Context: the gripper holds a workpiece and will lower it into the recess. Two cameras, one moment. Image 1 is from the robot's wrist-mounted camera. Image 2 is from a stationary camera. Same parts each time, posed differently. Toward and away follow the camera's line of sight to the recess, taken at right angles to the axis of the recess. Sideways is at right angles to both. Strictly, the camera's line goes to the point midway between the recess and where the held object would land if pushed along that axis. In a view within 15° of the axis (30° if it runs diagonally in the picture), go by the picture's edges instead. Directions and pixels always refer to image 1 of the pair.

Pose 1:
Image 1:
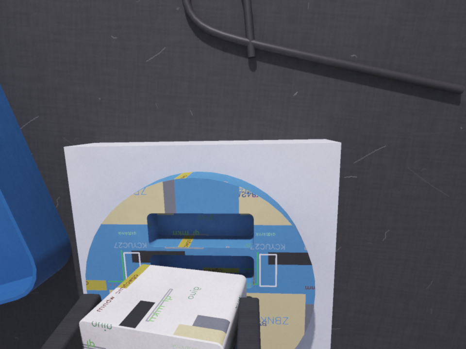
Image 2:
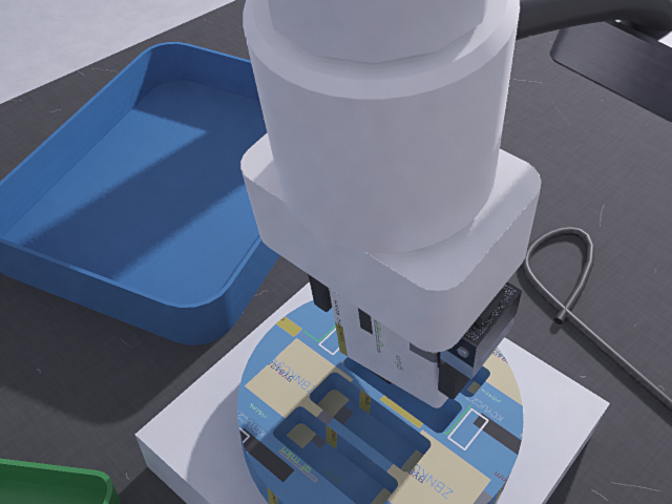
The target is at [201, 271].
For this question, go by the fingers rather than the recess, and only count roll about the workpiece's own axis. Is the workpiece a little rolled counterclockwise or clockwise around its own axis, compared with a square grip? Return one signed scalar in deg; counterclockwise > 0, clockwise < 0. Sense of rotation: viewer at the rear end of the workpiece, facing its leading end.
0

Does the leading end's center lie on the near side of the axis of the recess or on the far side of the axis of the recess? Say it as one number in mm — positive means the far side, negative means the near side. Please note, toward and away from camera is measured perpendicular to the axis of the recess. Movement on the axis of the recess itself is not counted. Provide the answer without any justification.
1.3

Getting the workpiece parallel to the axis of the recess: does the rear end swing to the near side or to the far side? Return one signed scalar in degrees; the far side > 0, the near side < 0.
-4
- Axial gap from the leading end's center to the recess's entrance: 13.5 mm

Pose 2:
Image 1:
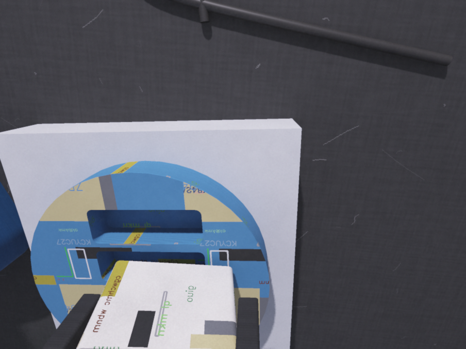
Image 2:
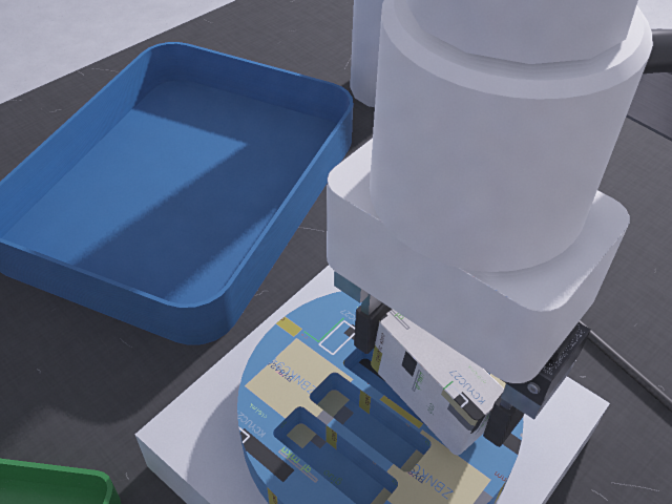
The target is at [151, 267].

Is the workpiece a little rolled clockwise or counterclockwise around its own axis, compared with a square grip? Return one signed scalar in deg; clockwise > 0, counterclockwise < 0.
9

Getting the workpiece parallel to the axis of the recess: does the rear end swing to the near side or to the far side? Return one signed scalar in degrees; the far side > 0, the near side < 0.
-2
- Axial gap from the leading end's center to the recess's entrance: 6.2 mm

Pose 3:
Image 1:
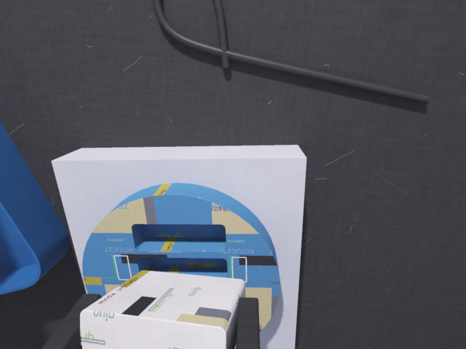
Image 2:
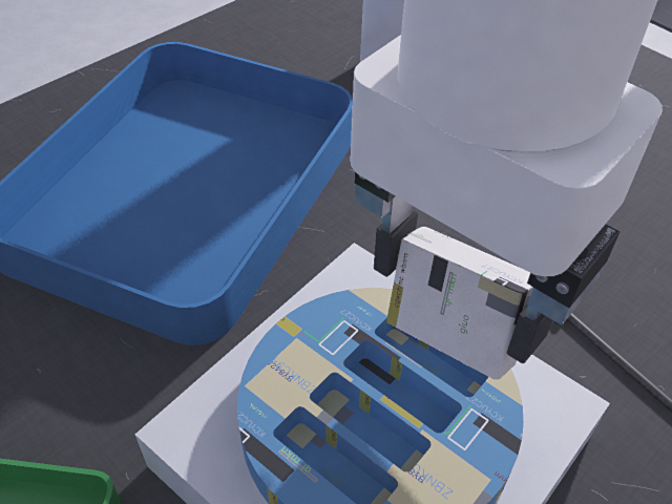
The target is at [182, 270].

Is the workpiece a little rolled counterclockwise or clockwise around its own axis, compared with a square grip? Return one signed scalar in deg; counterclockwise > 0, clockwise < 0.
-1

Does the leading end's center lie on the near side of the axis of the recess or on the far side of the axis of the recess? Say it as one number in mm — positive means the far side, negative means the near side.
-17.1

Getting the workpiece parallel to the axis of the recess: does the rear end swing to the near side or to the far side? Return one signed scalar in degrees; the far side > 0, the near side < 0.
15
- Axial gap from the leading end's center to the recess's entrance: 33.4 mm

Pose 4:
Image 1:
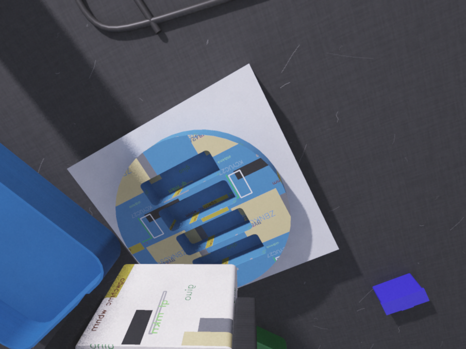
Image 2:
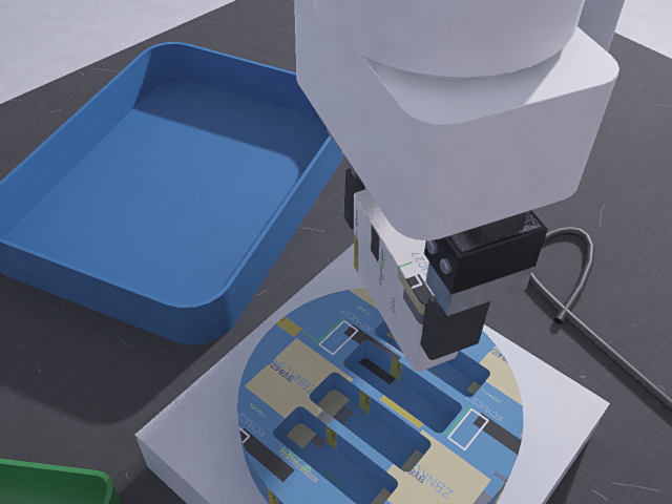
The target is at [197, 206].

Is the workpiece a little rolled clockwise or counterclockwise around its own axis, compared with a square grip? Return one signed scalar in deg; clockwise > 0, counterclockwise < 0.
0

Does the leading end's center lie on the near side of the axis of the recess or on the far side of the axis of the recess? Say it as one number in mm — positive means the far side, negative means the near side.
5.4

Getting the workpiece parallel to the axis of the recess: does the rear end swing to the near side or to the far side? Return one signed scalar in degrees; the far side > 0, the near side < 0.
-2
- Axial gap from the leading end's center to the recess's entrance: 68.5 mm

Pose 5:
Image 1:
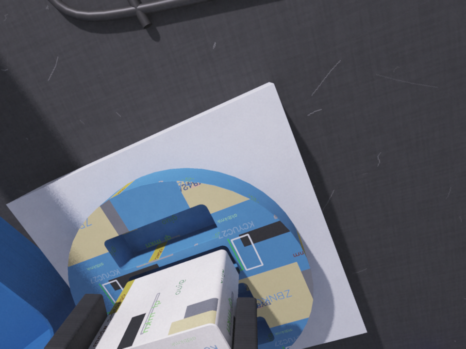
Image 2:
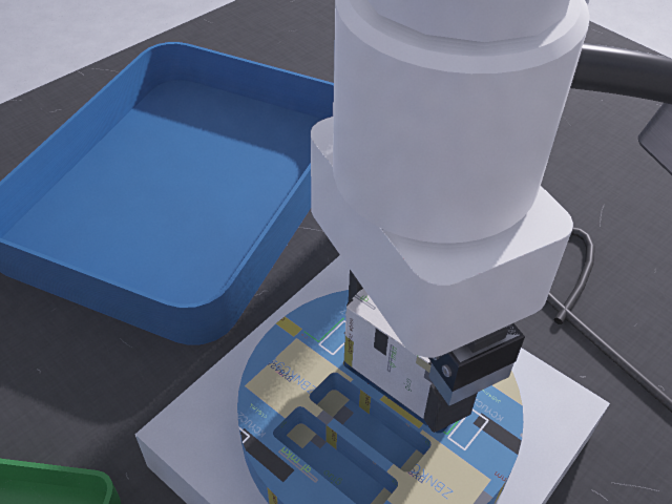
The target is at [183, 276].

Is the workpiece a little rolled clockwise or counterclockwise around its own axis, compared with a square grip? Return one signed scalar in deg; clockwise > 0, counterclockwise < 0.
-22

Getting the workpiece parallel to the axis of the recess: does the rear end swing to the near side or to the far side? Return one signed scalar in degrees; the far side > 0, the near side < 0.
0
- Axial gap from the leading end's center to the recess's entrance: 2.8 mm

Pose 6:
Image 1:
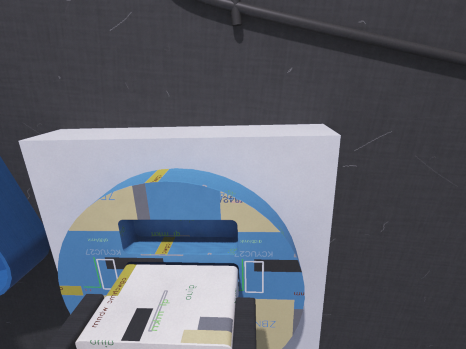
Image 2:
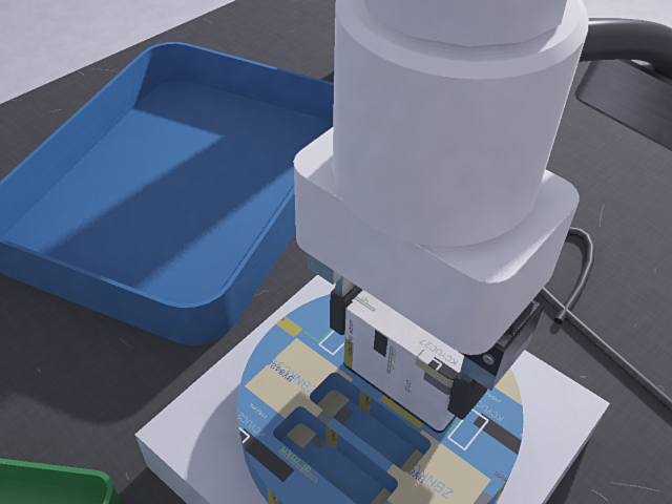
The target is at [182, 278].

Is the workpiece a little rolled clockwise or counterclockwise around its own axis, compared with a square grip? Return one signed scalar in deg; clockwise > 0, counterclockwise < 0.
0

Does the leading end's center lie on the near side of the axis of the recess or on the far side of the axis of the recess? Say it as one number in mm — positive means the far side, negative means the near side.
0.0

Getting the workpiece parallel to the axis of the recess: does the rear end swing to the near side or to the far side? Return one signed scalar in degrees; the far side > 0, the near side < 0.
0
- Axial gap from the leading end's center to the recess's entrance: 1.5 mm
